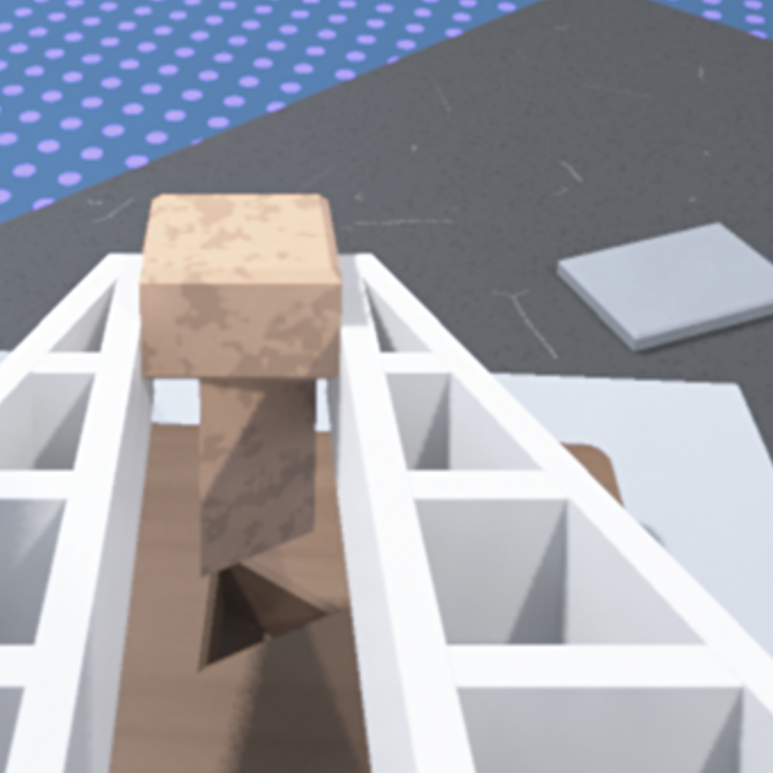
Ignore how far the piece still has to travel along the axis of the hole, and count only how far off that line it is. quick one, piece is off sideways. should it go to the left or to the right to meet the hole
to the right
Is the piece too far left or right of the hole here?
left
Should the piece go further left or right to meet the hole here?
right
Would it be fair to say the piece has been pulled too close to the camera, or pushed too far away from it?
pulled
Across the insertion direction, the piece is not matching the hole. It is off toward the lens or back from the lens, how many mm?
Toward the lens, 2.9 mm.
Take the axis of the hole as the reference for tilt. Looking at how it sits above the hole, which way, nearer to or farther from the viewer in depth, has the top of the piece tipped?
Away from the viewer
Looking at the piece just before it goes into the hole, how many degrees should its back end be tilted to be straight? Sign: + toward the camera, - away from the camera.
+9°
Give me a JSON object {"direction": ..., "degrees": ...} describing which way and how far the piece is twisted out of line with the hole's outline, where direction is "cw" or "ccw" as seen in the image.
{"direction": "ccw", "degrees": 5}
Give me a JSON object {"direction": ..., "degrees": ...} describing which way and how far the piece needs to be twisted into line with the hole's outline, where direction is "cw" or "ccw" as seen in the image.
{"direction": "cw", "degrees": 5}
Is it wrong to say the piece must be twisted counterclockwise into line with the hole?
Yes
